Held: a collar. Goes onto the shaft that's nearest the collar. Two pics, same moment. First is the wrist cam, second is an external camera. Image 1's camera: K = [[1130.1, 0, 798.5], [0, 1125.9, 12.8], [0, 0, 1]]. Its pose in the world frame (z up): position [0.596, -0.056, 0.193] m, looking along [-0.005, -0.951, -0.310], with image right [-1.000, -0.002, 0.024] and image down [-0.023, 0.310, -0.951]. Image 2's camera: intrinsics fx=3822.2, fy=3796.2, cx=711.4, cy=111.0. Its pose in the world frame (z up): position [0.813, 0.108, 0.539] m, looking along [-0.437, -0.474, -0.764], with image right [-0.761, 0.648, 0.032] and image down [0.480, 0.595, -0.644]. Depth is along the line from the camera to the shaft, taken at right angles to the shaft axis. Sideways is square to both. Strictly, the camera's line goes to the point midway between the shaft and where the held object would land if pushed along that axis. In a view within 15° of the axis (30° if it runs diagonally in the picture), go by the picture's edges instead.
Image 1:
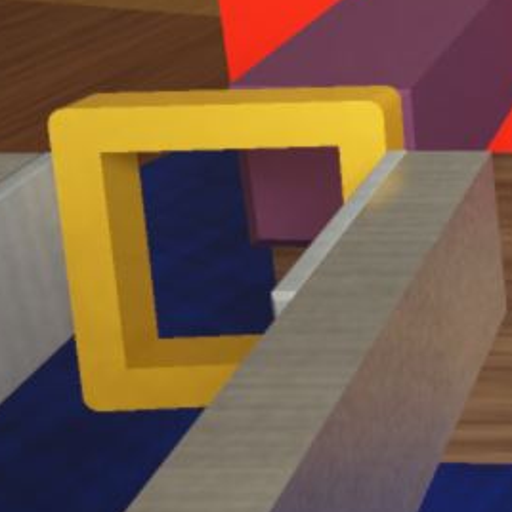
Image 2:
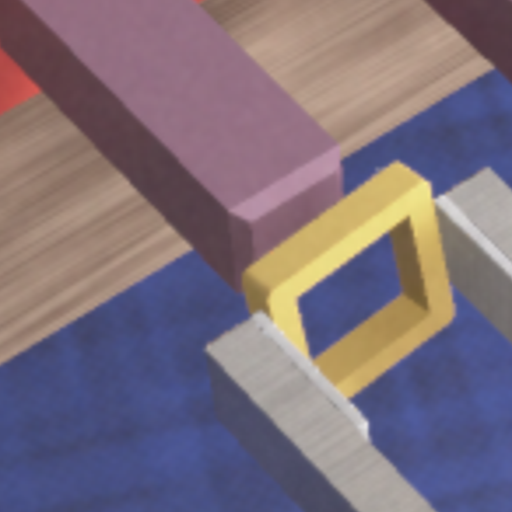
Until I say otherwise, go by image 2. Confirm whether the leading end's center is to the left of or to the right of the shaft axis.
Left
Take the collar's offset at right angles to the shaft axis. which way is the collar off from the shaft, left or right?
left
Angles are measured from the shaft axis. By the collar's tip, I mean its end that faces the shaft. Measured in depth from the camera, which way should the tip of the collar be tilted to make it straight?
Toward the camera
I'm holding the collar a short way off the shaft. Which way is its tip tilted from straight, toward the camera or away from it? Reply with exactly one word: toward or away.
away
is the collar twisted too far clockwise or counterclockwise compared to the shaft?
counterclockwise
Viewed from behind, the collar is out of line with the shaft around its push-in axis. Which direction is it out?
Counterclockwise
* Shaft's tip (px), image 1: (320, 178)
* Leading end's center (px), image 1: (258, 234)
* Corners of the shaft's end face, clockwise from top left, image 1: (241, 112), (384, 115), (397, 241), (259, 238)
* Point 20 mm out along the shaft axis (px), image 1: (222, 286)
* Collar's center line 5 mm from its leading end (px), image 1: (235, 255)
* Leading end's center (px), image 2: (335, 285)
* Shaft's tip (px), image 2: (297, 229)
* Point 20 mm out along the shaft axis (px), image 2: (389, 322)
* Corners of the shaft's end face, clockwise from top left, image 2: (250, 222), (337, 170), (341, 235), (257, 287)
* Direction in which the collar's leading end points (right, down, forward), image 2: [-0.70, -0.46, 0.55]
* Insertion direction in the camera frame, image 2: [-0.65, -0.60, 0.47]
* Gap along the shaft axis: 10 mm
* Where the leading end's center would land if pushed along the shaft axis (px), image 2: (288, 236)
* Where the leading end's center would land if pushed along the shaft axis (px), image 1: (306, 182)
